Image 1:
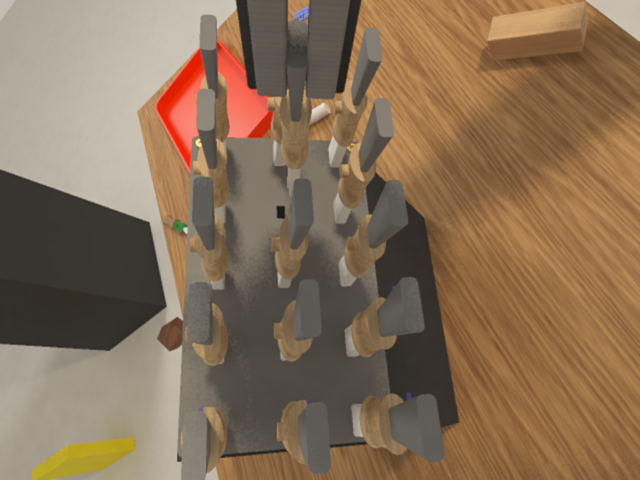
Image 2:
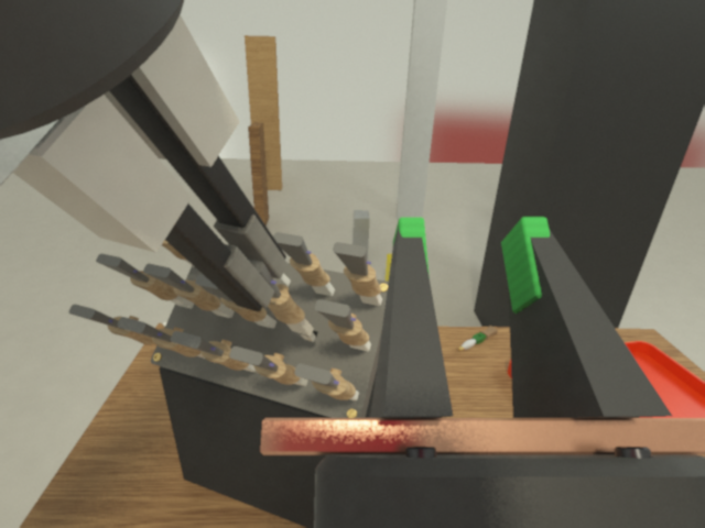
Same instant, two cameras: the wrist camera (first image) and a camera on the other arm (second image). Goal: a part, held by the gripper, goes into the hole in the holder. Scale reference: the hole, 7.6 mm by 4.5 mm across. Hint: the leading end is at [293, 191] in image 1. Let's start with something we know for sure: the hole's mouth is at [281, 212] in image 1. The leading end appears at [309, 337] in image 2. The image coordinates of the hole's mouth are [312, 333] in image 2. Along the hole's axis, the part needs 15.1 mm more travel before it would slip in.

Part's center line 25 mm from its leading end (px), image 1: [294, 167]
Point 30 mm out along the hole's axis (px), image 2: [299, 321]
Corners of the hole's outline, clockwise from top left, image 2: [308, 329], [318, 331], [316, 337], [306, 335]
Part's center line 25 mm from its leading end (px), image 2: [298, 323]
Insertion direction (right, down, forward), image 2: [0.20, 0.41, 0.89]
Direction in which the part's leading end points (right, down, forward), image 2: [0.22, 0.50, 0.84]
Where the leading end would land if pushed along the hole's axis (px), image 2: [316, 342]
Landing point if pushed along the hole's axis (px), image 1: [290, 204]
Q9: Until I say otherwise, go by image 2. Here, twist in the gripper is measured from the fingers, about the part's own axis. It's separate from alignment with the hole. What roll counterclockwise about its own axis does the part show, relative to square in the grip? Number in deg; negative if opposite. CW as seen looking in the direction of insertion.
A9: 0
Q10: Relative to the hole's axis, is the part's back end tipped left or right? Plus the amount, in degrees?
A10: 1 deg left
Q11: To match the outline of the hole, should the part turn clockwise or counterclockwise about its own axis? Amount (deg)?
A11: 4 deg counterclockwise
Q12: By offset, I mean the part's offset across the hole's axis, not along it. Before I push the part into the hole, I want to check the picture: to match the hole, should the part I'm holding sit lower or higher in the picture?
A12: higher
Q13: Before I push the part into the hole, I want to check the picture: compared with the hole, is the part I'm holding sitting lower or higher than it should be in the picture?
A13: lower
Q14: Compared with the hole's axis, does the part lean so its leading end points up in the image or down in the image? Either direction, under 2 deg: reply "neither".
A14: Down
